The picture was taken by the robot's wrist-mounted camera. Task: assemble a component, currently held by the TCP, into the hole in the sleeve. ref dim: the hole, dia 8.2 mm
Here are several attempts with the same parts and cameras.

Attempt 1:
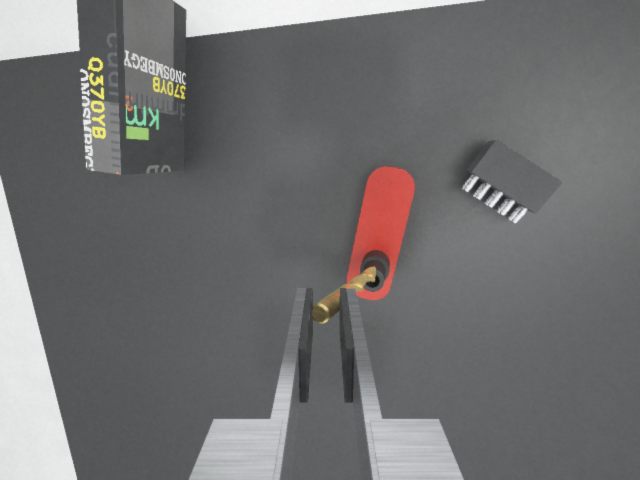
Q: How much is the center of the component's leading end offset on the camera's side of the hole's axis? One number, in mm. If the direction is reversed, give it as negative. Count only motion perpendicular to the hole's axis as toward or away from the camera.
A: +4

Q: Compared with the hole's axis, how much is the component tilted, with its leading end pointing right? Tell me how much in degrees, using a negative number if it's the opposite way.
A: +14

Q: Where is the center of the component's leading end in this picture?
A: (372, 273)

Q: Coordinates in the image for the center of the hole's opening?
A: (372, 280)

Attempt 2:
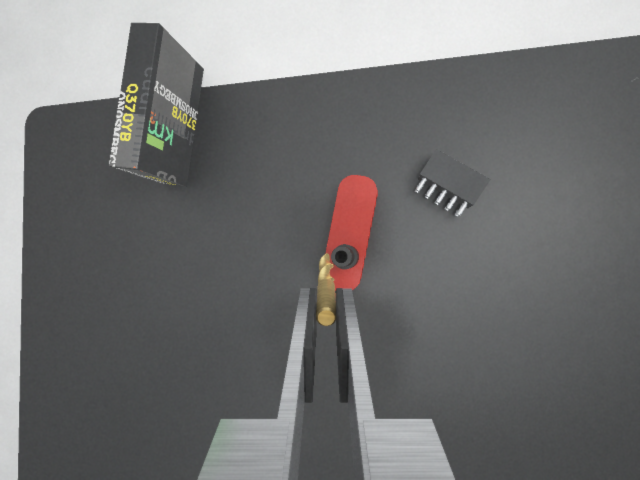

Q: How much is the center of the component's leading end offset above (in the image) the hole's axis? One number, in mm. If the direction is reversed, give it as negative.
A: -2

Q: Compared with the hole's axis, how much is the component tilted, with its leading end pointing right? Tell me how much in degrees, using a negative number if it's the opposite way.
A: -10

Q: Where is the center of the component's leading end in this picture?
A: (326, 259)

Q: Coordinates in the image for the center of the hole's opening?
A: (341, 256)

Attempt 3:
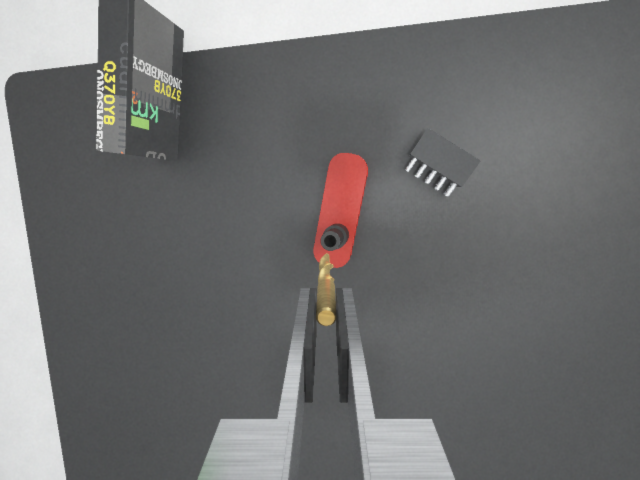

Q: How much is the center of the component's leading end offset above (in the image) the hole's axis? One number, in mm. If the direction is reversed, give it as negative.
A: -5

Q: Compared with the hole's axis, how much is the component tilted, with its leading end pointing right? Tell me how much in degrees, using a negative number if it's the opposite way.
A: -11

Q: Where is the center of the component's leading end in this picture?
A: (326, 259)

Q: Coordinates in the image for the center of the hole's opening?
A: (330, 241)
